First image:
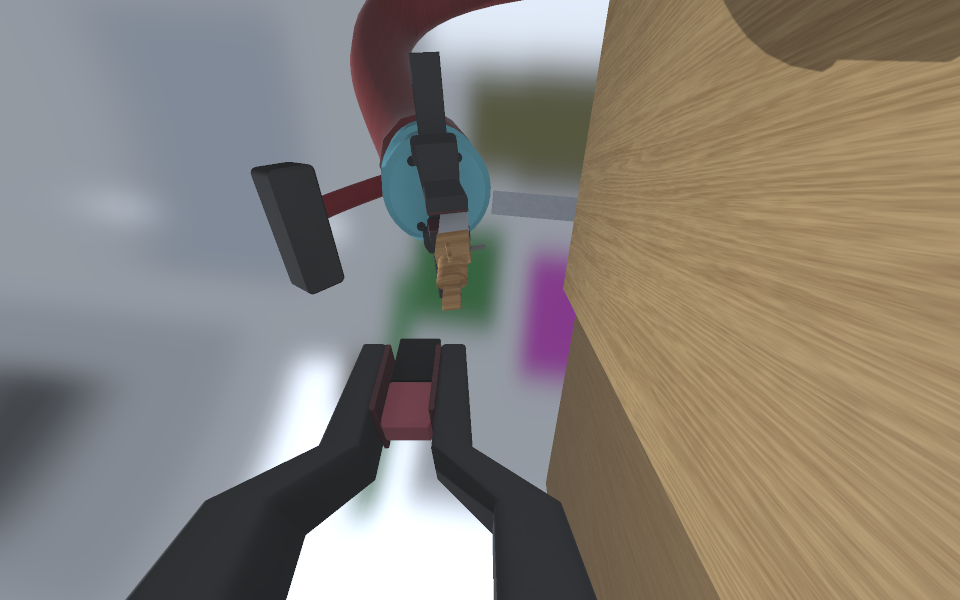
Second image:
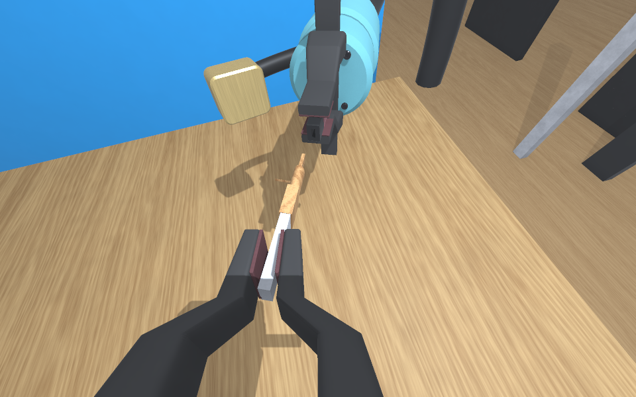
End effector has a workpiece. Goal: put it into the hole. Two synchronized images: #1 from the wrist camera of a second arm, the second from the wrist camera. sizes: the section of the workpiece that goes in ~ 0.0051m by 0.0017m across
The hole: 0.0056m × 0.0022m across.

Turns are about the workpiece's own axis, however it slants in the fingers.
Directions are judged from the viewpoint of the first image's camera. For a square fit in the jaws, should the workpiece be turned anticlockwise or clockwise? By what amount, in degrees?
4.6° clockwise

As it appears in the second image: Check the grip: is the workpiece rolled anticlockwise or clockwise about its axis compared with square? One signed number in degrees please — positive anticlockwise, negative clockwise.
-4.6

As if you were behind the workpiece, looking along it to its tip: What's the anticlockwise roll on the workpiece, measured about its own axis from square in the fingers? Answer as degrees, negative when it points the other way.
-4.6
